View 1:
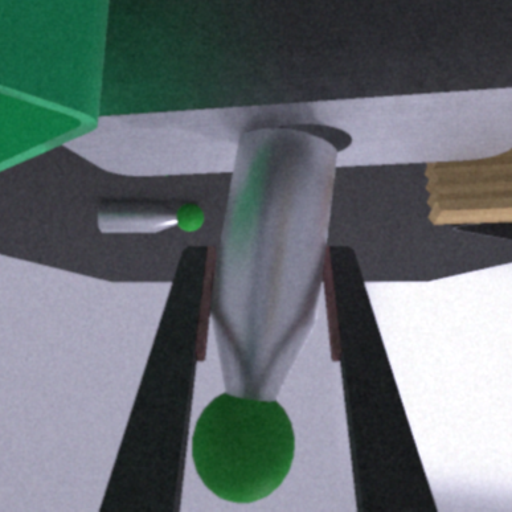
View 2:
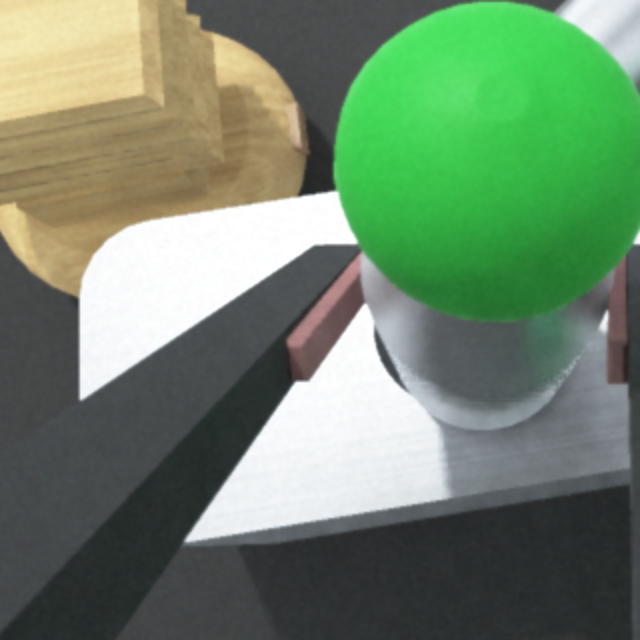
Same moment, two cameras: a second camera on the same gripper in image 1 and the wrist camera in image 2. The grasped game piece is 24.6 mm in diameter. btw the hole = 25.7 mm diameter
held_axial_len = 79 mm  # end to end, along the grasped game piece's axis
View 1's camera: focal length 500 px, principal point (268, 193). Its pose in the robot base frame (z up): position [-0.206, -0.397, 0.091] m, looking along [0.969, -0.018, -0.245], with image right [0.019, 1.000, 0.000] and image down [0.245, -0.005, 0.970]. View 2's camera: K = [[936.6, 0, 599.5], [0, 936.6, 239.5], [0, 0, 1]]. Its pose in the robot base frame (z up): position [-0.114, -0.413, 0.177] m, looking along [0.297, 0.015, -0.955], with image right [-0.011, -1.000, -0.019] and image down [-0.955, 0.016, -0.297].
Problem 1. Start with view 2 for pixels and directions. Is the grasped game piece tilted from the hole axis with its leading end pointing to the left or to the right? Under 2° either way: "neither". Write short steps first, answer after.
Leading end at (484, 340)
50 mm back along its center line: (491, 236)
If it were straight, that would be at (406, 229)
The difference has a component of 84.9 px to the right
At about 11.34 px/mm, that's 84.9 / 11.34 = 7.5 mm
Its rear end leans asin(7.5 / 50) = 9° that way, so its leading end points to the left
=> Left
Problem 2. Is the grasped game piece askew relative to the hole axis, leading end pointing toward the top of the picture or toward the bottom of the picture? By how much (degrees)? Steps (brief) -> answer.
Leading end at (484, 340)
50 mm back along its center line: (491, 236)
If it were straight, that would be at (406, 229)
The difference has a component of 5.8 px toward the bottom of the picture
At about 10.85 px/mm, that's 5.8 / 10.85 = 0.5 mm
Its rear end leans asin(0.5 / 50) = 1° that way, so its leading end points toward the top of the picture
=> Up, 1°
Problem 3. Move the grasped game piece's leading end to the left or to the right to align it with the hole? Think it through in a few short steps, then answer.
Leading end at (484, 340), hole at (462, 318)
Gap along the axis ≈ 2.5 mm
Pushed straight in, it lands at (486, 343)
Its miss has a component of 25.6 px to the right
Scale that way ≈ 7.03 px/mm
Offset = 25.6 / 7.03 = 3.6 mm
=> Left
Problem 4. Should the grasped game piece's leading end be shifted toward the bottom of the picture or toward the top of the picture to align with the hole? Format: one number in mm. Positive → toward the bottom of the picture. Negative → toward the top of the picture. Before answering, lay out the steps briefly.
Leading end at (484, 340), hole at (462, 318)
Gap along the axis ≈ 2.5 mm
Pushed straight in, it lands at (486, 343)
Its miss has a component of 25.8 px toward the bottom of the picture
Scale that way ≈ 6.94 px/mm
Offset = 25.8 / 6.94 = 3.7 mm
=> -3.7
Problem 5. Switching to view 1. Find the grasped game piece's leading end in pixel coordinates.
(287, 147)
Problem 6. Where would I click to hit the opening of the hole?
(301, 142)
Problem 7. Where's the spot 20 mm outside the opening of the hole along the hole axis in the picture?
(302, 219)
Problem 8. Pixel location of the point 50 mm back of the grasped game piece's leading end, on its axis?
(256, 356)
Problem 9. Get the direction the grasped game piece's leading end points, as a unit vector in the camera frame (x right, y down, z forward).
[0.15, -0.96, 0.25]
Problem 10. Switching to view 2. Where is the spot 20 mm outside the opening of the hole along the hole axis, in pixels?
(436, 282)
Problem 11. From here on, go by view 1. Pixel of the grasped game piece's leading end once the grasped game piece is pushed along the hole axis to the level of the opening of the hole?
(287, 137)
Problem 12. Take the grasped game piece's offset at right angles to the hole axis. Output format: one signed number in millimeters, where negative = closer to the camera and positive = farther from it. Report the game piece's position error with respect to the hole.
-3.9
